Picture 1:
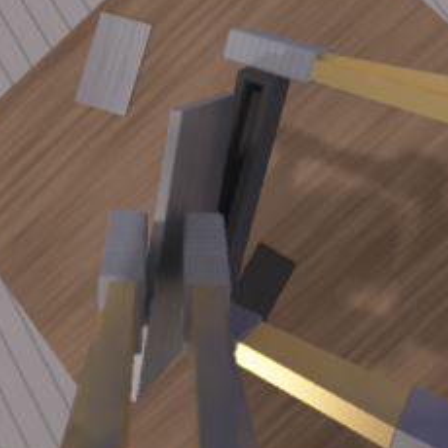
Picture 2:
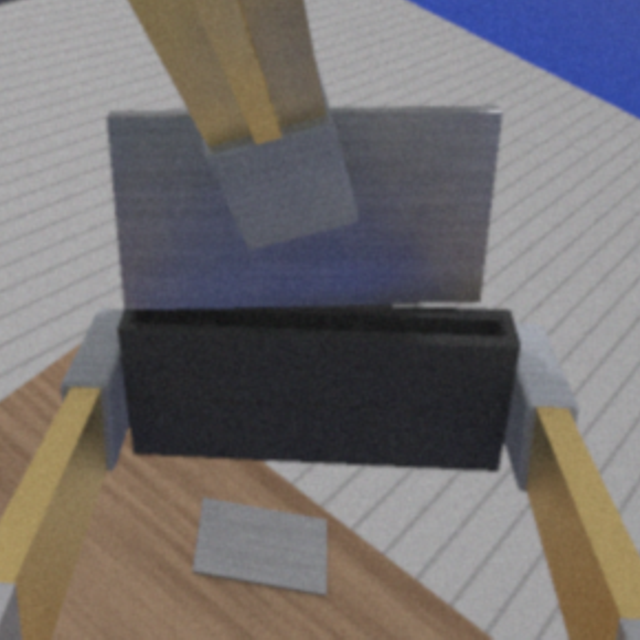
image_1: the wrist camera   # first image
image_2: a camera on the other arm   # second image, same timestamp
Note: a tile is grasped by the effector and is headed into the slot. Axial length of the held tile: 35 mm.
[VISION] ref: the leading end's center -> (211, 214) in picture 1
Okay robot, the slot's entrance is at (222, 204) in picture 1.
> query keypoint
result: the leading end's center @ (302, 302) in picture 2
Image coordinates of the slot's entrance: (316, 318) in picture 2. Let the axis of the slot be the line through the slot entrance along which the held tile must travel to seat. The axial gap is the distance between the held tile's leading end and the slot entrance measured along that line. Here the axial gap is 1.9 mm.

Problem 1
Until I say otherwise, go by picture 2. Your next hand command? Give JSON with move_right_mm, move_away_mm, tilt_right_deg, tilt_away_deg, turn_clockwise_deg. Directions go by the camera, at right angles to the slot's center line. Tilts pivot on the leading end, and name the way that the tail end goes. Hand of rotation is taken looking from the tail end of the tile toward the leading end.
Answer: {"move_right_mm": 2.4, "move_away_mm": -1.8, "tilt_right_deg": 0, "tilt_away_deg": -4, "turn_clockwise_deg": 5}

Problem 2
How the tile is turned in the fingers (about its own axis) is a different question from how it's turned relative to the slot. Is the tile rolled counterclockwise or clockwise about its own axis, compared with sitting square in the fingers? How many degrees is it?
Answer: 8 degrees clockwise

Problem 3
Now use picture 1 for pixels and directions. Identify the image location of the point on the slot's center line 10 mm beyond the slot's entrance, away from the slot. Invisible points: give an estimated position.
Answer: (212, 216)

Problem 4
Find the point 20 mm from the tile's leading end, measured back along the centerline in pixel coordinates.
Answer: (181, 236)

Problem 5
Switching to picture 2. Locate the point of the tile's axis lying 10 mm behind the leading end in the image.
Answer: (303, 252)

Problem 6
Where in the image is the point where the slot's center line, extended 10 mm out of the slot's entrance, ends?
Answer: (317, 271)

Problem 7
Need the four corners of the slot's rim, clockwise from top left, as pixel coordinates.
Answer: (138, 304), (499, 317), (503, 334), (133, 320)

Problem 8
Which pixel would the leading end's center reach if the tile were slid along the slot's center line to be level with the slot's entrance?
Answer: (302, 311)

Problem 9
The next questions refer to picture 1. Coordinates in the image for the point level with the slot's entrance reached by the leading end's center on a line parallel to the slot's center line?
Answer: (213, 211)

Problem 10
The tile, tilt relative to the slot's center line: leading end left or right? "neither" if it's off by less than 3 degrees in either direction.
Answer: Right

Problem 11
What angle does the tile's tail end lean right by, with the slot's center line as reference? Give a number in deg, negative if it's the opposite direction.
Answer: -4
